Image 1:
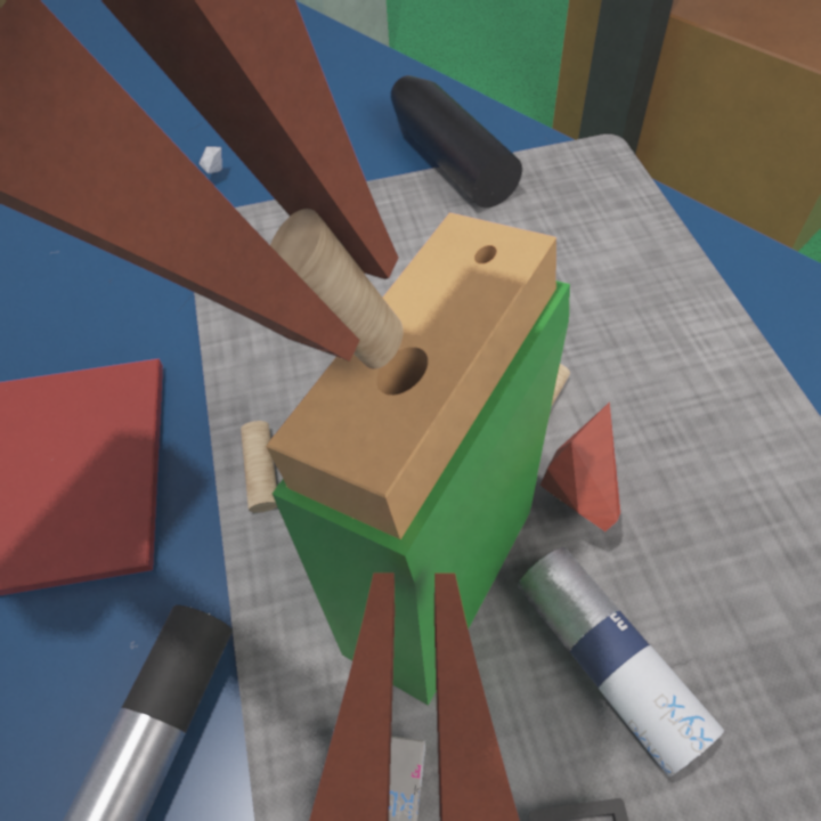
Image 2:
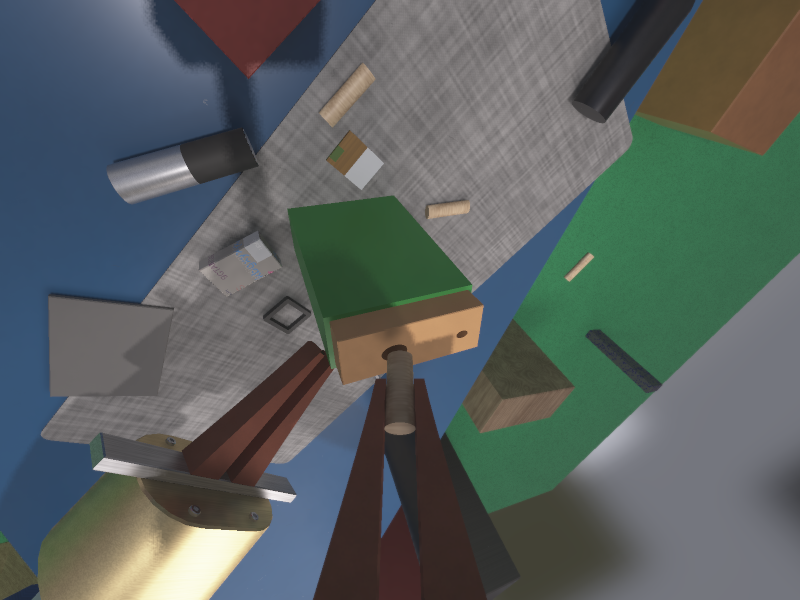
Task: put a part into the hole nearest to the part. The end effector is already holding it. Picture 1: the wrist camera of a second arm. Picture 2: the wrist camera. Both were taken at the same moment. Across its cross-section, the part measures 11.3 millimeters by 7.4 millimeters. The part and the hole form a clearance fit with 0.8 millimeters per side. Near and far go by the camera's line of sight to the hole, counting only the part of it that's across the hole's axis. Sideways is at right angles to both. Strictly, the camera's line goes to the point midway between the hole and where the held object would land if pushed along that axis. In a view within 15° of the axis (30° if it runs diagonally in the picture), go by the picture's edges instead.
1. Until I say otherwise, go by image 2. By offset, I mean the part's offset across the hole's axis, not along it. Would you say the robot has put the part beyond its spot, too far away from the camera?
No
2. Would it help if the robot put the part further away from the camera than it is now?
Yes
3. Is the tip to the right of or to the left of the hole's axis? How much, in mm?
1 mm right
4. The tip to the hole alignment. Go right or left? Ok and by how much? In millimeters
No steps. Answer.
1 mm left
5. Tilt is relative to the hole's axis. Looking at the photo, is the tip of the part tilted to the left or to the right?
To the right.
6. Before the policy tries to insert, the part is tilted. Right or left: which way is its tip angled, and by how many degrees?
Right, 21 degrees
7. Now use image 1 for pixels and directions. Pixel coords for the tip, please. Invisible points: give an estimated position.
(382, 341)
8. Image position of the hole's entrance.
(402, 370)
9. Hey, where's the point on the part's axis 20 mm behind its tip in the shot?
(340, 295)
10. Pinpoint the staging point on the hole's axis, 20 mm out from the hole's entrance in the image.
(383, 294)
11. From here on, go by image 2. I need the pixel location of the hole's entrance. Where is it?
(394, 352)
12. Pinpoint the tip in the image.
(399, 356)
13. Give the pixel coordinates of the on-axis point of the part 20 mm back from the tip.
(399, 391)
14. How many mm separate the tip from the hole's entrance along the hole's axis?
7 mm
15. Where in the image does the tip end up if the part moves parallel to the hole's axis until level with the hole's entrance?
(394, 347)
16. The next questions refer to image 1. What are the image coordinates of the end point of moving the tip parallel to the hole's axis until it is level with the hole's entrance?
(388, 365)
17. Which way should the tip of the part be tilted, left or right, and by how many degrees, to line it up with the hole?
Left, 13 degrees
